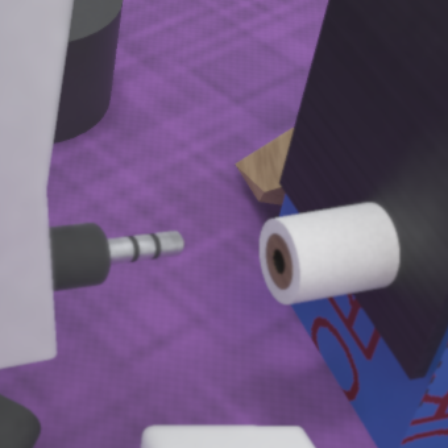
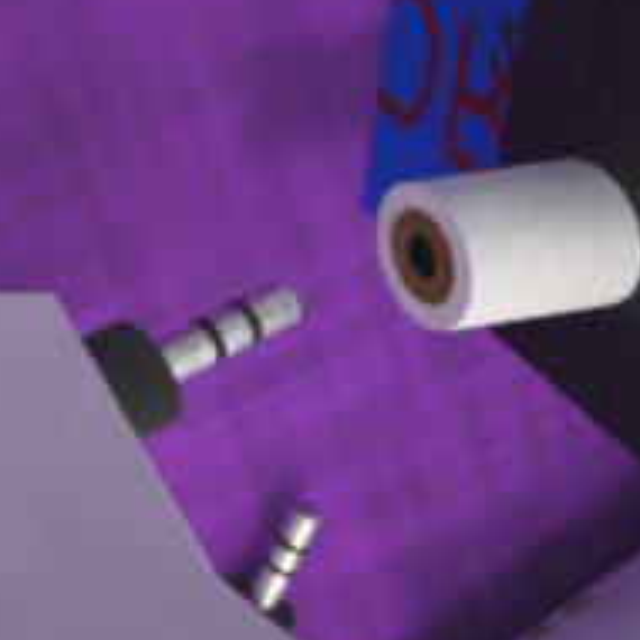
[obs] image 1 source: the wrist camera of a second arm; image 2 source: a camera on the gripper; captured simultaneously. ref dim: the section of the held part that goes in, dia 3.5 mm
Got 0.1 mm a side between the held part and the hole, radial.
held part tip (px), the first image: [178, 243]
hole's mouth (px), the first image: [279, 261]
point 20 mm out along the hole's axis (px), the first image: [146, 284]
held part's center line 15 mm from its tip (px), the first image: [86, 254]
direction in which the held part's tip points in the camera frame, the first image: [0.90, -0.11, 0.43]
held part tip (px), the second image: [288, 298]
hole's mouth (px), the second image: [422, 256]
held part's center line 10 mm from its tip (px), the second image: [186, 350]
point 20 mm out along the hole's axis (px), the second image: [197, 291]
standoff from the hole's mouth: 0.0153 m
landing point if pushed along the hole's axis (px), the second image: [466, 270]
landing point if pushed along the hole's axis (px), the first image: [280, 225]
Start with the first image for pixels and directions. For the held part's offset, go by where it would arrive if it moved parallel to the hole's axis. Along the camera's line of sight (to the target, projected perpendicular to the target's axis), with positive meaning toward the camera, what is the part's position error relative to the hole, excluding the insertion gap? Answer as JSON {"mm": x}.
{"mm": 2.5}
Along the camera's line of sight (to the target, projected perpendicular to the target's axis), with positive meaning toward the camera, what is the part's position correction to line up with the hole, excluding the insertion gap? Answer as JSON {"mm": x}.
{"mm": -2.5}
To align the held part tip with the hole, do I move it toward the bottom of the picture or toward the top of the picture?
down
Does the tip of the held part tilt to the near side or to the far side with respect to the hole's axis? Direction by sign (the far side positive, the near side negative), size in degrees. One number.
+16
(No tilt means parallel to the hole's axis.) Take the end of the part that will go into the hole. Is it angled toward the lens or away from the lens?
Away from the lens
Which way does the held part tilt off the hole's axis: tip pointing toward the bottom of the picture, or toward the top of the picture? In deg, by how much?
2 degrees down
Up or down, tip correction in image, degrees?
Up 2°
